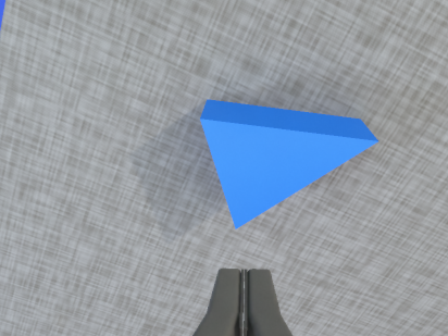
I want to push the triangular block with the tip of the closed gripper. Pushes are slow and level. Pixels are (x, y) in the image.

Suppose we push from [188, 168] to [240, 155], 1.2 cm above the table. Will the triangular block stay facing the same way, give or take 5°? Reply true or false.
true
